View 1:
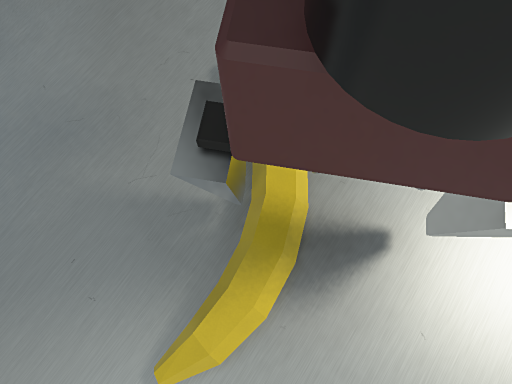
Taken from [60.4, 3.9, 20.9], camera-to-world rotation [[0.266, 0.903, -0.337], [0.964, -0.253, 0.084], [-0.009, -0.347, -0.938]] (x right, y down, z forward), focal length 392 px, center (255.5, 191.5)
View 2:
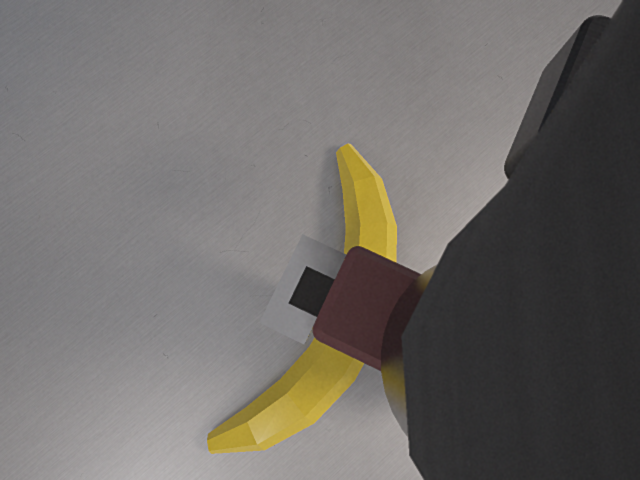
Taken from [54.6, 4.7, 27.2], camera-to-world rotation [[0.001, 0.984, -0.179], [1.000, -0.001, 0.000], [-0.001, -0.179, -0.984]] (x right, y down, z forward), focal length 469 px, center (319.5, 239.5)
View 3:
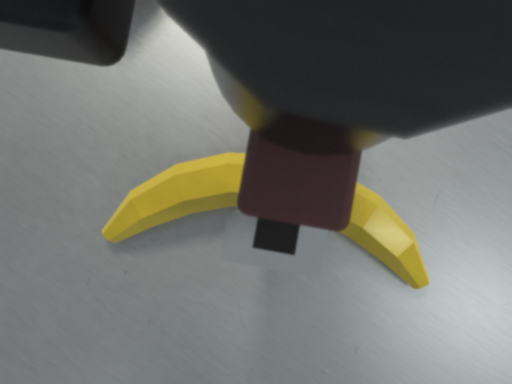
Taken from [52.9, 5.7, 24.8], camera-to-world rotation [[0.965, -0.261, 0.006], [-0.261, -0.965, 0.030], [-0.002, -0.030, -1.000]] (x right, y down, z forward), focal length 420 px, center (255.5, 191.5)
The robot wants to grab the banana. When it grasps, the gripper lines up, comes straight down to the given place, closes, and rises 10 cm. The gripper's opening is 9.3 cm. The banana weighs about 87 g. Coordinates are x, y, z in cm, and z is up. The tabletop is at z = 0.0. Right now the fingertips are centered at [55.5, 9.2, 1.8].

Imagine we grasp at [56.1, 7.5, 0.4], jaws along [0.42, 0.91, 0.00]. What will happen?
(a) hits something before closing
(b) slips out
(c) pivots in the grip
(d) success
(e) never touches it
d
